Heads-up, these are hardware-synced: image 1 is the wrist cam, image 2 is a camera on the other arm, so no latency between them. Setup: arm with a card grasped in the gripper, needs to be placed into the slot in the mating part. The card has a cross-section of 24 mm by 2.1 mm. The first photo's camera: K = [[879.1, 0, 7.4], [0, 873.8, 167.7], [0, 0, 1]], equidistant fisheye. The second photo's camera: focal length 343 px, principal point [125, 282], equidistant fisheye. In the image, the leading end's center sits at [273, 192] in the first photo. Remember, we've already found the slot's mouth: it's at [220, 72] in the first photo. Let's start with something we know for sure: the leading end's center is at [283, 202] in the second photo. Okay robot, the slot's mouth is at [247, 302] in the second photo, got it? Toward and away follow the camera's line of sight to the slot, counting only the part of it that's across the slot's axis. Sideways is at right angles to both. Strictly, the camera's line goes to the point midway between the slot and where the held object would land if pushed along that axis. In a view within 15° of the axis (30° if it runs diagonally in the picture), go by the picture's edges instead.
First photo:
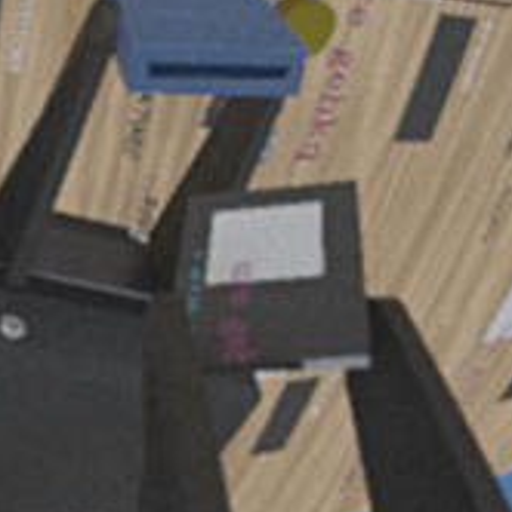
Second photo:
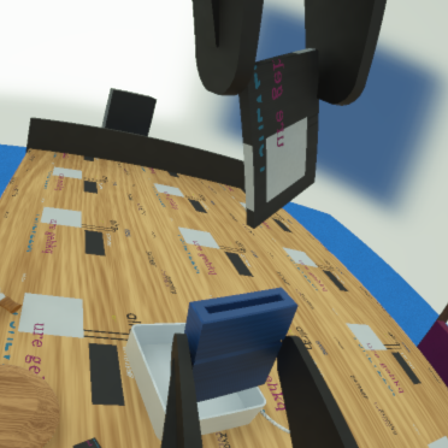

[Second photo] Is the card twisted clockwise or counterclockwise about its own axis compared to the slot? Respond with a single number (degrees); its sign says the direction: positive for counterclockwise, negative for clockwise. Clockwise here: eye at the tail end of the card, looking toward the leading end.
20
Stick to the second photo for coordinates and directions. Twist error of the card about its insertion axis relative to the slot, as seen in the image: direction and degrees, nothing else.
counterclockwise 20°
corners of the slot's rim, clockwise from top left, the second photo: [205, 306], [279, 293], [284, 299], [209, 313]
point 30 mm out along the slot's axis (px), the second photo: [272, 199]
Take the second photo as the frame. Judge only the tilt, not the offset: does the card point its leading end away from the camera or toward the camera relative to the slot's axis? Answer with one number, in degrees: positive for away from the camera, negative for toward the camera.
16
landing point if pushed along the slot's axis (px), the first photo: [218, 92]
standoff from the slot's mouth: 31.0 mm
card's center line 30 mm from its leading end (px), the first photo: [265, 354]
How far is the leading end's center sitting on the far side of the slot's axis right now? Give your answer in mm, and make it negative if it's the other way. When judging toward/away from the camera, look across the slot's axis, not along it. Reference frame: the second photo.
-2.7
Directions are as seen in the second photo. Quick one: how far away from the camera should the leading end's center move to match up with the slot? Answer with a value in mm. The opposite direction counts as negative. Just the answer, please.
2.7
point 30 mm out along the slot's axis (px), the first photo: [274, 166]
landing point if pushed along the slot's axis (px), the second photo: [254, 311]
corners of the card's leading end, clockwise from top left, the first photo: [188, 195], [356, 178], [358, 189], [191, 206]
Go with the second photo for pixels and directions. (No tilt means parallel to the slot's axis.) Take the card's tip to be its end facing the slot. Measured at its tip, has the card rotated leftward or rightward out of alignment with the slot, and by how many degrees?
Rightward, 8°
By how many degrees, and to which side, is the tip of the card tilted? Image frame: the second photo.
8° to the right
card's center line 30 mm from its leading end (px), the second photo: [283, 66]
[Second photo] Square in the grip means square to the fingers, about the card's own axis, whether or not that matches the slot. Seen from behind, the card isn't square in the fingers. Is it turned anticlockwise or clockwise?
anticlockwise
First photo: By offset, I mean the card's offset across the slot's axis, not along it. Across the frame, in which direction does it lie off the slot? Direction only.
left
